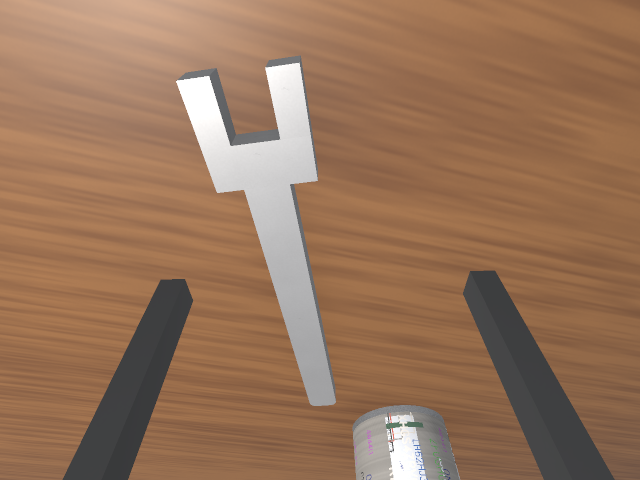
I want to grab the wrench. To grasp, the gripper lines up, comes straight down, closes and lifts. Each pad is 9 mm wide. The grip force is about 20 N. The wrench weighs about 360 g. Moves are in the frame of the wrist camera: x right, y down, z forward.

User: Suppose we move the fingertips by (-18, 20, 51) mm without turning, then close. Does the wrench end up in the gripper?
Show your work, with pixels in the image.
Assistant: Open fingertips: (193, 316) and (378, 311)
Their height above the table: 26 mm
Way in: clear.
Between the pads: nothing. They close 16 mm short of it.
Answer: No.

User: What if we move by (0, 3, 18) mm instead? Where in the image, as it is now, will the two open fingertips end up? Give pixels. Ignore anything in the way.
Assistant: (209, 287) and (443, 281)

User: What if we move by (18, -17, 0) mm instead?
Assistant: (250, 230) and (525, 222)
